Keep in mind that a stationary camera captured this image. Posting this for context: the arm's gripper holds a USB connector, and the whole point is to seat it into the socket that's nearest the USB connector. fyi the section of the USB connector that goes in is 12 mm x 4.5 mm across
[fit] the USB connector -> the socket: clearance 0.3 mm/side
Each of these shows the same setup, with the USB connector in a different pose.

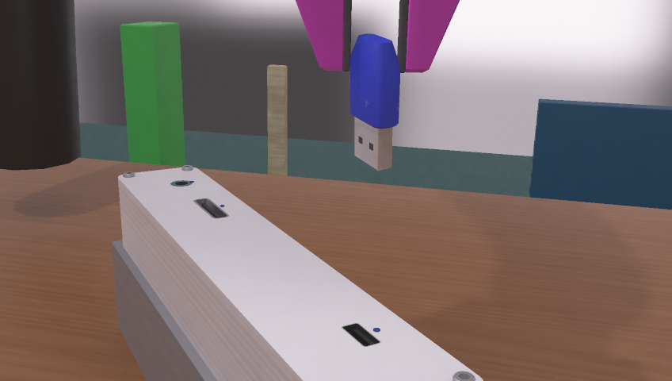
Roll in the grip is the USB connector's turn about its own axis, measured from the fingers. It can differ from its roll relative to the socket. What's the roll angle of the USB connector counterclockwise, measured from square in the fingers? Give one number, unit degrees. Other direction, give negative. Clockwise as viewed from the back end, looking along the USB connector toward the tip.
31

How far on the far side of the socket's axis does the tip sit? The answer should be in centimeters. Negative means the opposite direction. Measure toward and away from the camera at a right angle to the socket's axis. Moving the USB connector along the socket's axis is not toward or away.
0.1

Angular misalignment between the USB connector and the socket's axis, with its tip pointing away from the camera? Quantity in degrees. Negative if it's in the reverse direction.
9

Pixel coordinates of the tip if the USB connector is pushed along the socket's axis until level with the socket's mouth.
(366, 332)

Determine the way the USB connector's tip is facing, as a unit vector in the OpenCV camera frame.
[0.01, 0.90, 0.43]

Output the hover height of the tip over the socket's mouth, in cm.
5.1 cm

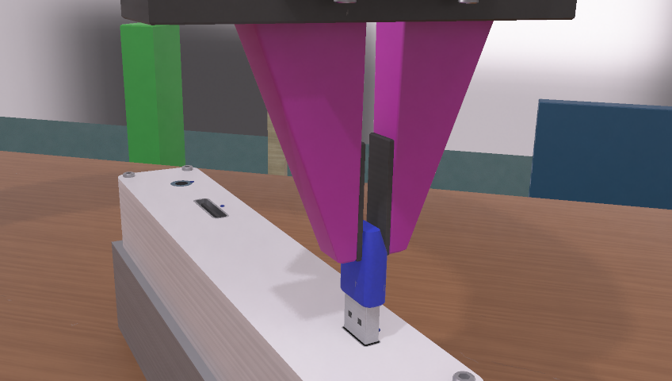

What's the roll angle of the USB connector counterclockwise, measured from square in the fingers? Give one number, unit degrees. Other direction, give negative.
0

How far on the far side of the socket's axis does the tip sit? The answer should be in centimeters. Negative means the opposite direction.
0.0

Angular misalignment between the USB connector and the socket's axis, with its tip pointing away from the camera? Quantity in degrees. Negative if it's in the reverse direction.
0

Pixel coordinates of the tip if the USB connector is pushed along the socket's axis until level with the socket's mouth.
(360, 334)

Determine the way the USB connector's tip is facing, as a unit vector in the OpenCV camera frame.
[-0.02, 0.96, 0.29]

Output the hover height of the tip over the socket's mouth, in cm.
0.0 cm

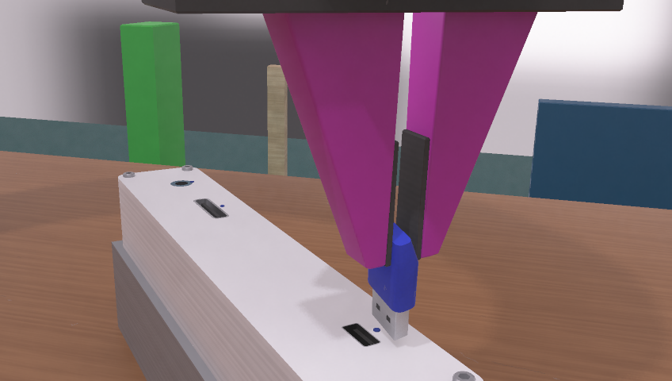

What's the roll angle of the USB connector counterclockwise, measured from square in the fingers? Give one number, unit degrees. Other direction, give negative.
1

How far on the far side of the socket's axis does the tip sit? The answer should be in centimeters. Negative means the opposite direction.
-0.2

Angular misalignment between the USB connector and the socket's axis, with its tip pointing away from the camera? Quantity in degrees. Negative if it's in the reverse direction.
18

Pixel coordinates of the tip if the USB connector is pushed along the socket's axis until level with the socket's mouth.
(388, 339)

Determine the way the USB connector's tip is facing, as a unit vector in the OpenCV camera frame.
[0.01, 0.82, 0.57]

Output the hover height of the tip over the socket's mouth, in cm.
0.5 cm

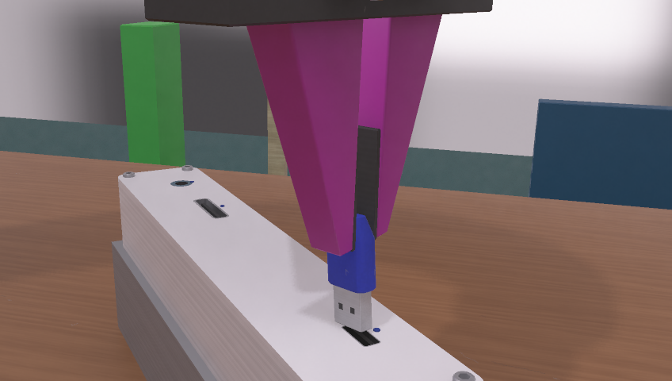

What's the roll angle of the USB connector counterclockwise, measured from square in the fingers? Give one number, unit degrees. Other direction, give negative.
-15

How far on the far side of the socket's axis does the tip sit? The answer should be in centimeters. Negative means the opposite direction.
0.4

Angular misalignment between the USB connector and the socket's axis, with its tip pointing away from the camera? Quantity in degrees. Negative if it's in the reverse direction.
-6

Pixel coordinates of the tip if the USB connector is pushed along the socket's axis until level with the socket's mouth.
(353, 327)

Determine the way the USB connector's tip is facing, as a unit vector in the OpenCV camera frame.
[0.04, 0.98, 0.19]

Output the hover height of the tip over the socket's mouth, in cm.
0.1 cm

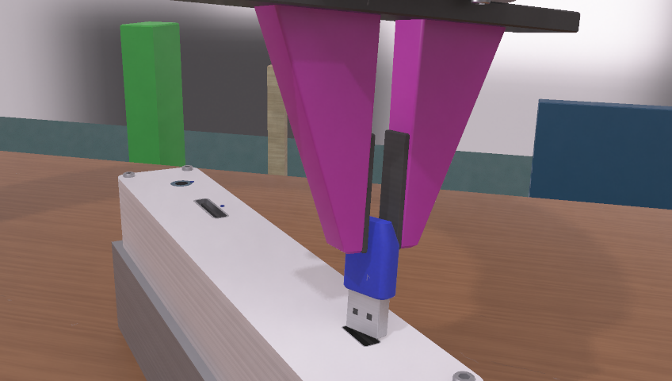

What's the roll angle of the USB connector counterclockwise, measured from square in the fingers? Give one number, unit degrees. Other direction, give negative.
17

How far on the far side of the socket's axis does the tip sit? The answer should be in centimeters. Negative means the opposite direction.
0.1

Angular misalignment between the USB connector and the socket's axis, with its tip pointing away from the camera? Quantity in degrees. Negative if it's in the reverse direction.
-6

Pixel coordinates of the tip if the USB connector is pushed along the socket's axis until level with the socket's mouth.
(366, 333)

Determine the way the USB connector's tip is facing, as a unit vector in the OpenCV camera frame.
[-0.06, 0.98, 0.19]

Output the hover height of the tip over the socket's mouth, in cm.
0.1 cm

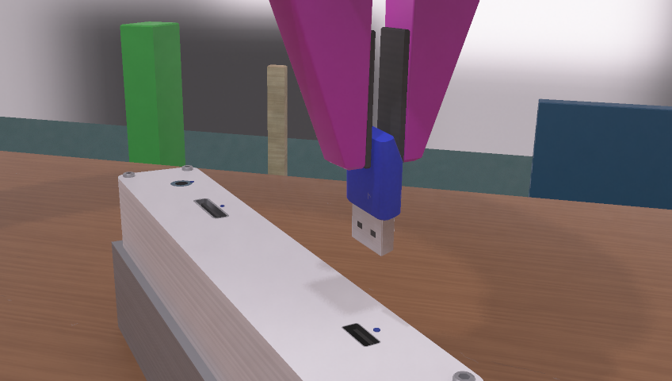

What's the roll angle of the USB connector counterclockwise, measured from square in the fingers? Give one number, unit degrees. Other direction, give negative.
9

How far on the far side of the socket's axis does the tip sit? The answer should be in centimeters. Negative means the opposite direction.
-0.4

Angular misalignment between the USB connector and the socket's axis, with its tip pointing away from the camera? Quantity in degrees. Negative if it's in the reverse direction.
14

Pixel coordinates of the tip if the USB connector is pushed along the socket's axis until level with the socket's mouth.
(368, 341)

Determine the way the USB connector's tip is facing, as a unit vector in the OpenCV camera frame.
[0.01, 0.86, 0.51]

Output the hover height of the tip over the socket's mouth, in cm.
2.9 cm
